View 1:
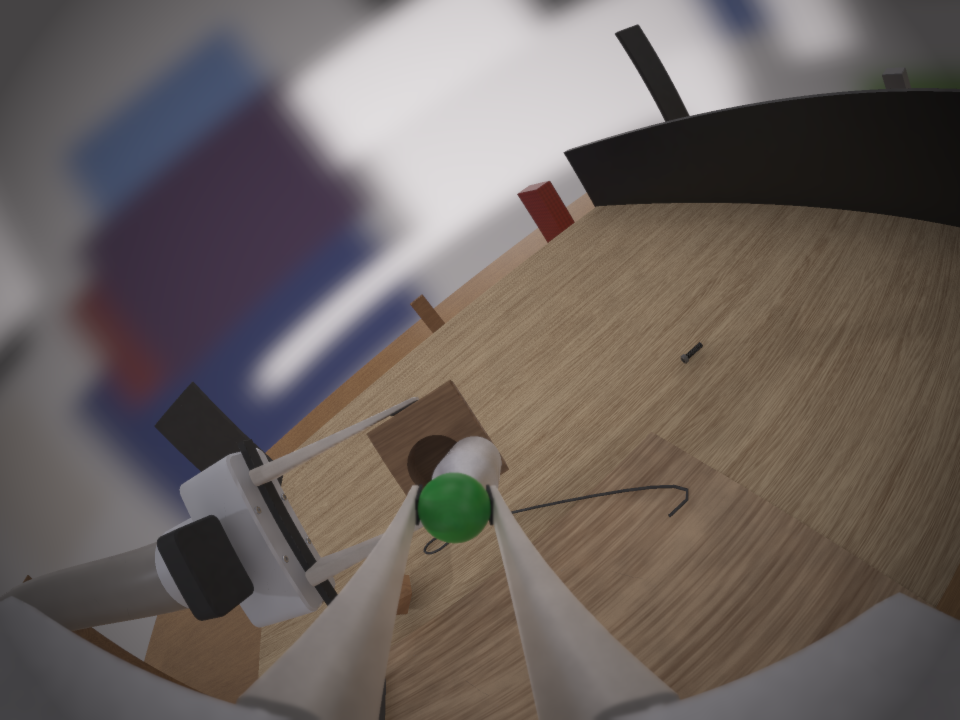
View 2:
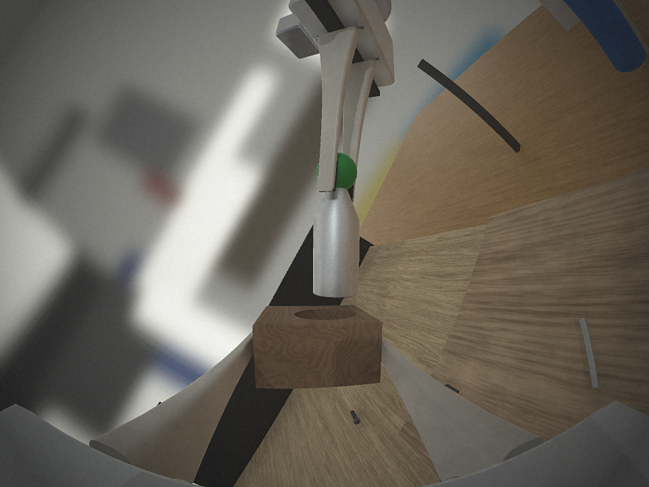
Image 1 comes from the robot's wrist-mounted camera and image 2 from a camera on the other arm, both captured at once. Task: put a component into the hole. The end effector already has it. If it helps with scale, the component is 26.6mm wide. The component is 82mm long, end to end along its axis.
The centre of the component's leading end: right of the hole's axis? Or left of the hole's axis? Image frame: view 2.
right
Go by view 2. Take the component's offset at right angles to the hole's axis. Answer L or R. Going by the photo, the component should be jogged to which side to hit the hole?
L
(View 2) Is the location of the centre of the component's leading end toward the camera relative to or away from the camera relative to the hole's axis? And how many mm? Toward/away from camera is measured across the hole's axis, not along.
19.1 mm away
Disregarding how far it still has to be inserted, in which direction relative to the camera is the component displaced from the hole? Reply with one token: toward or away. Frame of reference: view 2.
away
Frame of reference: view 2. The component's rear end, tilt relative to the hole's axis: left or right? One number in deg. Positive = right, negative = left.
1
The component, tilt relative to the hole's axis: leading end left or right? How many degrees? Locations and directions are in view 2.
1° left
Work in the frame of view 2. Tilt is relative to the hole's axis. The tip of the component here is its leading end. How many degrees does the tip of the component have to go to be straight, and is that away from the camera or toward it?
6°, toward the camera
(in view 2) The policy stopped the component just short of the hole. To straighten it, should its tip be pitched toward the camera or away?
Its tip should be pitched toward the camera.
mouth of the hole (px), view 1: x=437, y=464
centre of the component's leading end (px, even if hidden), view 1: x=474, y=462
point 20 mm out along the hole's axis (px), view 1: x=433, y=471
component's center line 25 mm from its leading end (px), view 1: x=469, y=474
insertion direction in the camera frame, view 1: [-0.01, 0.10, 1.00]
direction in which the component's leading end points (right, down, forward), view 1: [0.08, 0.04, 1.00]
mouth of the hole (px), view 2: x=325, y=313
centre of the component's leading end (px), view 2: x=335, y=293
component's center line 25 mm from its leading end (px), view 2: x=336, y=250
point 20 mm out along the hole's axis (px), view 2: x=325, y=275
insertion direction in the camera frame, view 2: [0.01, 1.00, -0.09]
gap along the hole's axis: 9.0 mm
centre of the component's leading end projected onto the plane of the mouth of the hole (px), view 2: x=335, y=308
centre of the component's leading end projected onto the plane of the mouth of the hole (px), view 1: x=474, y=459
